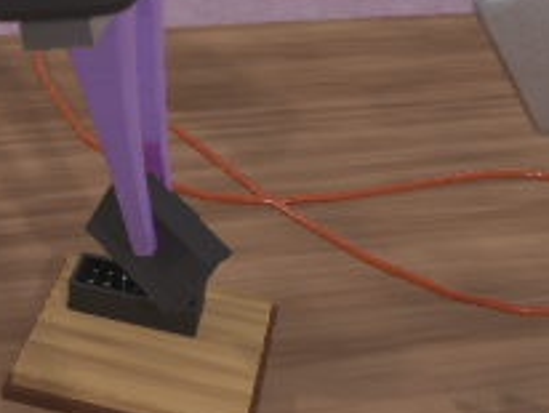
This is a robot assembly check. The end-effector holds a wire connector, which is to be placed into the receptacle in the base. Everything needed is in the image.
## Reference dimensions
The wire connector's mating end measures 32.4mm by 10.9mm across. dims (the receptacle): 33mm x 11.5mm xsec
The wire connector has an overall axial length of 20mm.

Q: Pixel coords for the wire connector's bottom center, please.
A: (137, 265)

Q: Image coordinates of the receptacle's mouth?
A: (138, 280)

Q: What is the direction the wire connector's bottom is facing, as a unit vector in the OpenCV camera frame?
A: [-0.41, 0.74, 0.54]

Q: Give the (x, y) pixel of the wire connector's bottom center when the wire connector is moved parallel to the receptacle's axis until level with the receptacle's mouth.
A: (134, 299)

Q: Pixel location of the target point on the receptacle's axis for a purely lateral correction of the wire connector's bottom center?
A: (140, 247)

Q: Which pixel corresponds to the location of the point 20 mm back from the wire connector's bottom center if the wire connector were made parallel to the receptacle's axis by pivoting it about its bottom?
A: (142, 202)

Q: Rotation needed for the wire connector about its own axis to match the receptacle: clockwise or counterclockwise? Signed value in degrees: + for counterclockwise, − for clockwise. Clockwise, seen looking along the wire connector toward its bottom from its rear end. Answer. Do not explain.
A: +26

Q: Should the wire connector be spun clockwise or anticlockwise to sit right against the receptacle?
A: anticlockwise

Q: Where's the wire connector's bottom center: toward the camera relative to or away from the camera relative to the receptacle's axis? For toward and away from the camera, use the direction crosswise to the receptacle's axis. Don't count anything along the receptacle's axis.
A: Toward

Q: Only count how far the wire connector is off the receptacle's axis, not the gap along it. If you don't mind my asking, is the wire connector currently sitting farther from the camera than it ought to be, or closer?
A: closer

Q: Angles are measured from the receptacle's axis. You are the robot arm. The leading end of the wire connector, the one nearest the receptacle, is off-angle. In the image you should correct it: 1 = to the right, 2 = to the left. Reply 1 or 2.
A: 1

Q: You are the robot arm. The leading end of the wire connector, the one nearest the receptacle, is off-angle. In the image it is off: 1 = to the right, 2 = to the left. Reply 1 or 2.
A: 2

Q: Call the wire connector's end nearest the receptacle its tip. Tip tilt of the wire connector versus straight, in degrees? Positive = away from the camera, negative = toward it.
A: +4°

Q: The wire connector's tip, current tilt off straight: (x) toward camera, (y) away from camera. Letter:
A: y

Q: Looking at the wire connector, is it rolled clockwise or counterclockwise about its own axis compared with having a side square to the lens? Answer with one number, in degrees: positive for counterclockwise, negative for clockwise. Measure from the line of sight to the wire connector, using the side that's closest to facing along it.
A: -19

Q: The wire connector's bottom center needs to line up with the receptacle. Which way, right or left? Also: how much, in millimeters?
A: Right, 1 mm

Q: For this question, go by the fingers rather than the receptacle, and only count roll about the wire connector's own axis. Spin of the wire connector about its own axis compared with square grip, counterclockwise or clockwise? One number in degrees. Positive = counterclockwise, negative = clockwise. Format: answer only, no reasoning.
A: -27
